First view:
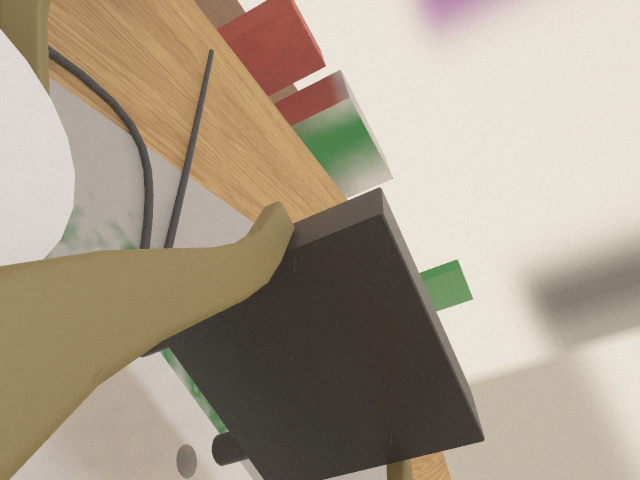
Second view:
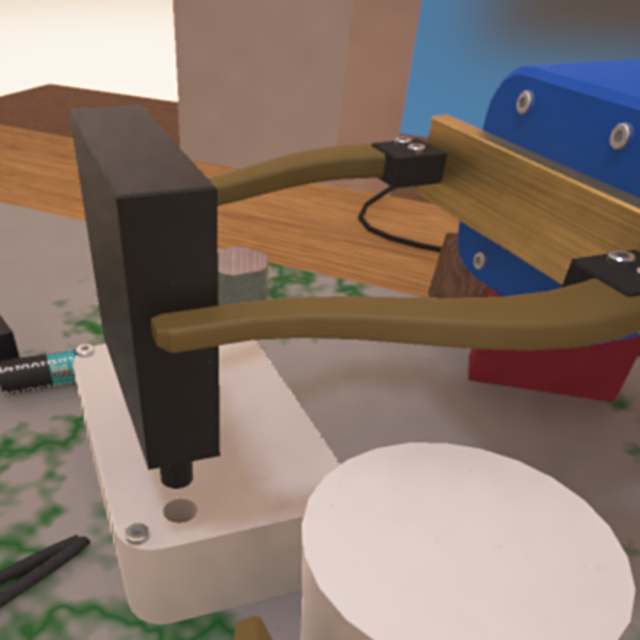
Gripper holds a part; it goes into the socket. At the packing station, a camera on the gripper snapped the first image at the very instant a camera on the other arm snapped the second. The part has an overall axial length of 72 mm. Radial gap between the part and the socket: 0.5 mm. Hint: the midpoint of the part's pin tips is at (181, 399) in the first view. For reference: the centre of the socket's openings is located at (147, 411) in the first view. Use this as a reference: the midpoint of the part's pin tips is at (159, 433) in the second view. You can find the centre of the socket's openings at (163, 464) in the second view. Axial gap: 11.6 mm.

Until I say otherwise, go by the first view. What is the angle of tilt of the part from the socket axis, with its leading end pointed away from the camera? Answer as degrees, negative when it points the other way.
0
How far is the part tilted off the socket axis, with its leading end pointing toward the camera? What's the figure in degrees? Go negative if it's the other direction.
0
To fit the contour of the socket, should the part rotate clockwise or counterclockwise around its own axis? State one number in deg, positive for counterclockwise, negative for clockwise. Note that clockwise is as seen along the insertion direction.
0
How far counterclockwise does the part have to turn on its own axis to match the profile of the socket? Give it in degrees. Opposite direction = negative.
0
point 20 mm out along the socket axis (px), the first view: (206, 392)
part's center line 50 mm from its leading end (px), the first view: (347, 345)
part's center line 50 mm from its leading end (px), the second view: (142, 254)
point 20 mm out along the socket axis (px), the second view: (157, 407)
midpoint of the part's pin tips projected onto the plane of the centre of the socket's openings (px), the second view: (162, 464)
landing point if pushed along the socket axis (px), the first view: (147, 410)
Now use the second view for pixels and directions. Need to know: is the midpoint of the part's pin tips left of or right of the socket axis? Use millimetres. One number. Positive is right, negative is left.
-0.1
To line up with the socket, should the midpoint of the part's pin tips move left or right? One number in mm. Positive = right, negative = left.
0.1
